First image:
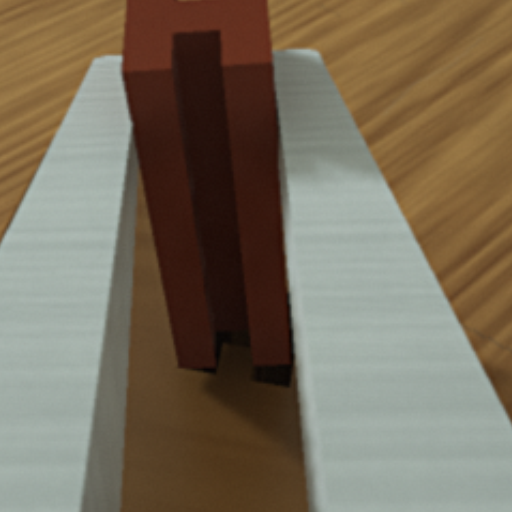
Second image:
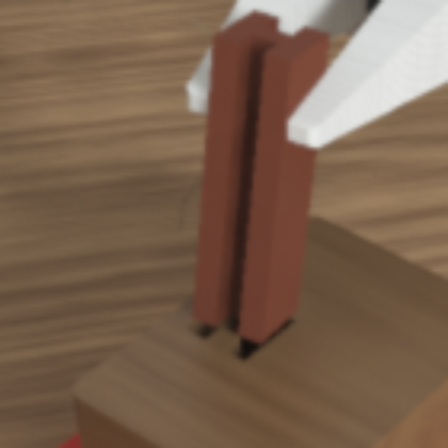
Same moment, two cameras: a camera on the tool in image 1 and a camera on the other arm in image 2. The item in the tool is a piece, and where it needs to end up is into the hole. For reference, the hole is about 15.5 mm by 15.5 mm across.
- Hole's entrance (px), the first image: (242, 329)
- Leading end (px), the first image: (232, 313)
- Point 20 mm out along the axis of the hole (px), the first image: (240, 226)
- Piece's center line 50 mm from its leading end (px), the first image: (202, 64)
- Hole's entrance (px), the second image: (240, 324)
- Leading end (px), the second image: (245, 313)
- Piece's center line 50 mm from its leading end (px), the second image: (268, 74)
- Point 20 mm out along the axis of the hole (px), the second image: (235, 242)
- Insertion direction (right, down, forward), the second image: [-0.04, 0.69, 0.72]
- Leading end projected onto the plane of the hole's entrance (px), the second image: (246, 326)
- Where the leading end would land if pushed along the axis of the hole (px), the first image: (233, 329)
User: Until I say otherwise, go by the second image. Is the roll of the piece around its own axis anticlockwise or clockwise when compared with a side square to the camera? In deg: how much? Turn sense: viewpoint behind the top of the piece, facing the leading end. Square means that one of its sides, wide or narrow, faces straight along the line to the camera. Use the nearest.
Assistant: Clockwise, 25°
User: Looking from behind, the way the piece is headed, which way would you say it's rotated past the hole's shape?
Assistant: Counterclockwise.
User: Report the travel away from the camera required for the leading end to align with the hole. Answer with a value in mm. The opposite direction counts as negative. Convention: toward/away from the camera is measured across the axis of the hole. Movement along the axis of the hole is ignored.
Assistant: +1
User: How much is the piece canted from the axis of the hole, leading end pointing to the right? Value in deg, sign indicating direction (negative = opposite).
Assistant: -7
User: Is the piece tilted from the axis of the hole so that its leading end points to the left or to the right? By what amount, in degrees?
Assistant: Left, 7°
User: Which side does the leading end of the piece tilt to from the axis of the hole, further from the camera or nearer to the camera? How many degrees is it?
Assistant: Nearer, 7°
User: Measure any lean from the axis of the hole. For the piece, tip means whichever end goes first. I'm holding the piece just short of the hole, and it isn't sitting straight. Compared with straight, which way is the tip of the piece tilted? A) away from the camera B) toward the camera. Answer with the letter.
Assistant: B
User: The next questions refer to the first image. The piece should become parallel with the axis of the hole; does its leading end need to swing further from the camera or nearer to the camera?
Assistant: Nearer
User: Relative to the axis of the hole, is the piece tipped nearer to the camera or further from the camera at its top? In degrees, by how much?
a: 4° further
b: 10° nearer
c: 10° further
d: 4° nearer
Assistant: b
